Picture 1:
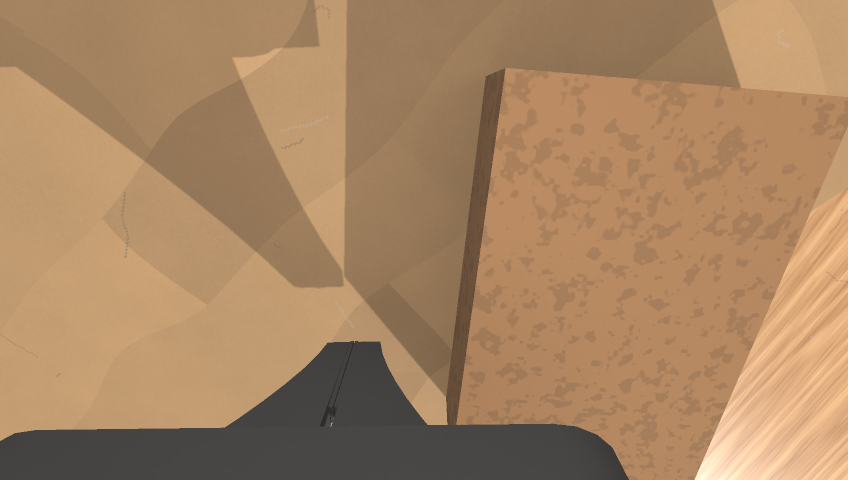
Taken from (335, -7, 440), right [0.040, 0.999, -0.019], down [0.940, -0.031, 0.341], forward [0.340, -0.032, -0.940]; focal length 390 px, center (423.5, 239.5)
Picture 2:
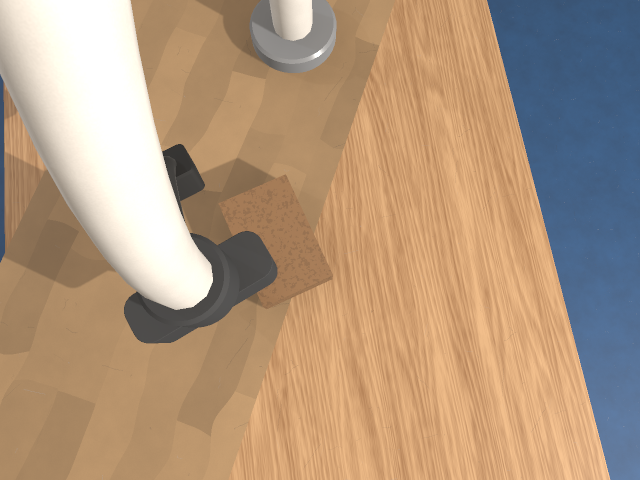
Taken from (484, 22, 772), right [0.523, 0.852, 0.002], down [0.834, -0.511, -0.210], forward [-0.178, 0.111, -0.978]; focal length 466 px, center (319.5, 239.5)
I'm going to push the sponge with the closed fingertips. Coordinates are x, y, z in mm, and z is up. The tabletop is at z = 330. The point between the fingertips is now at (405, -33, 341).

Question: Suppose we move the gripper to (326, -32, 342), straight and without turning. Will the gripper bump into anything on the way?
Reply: No.
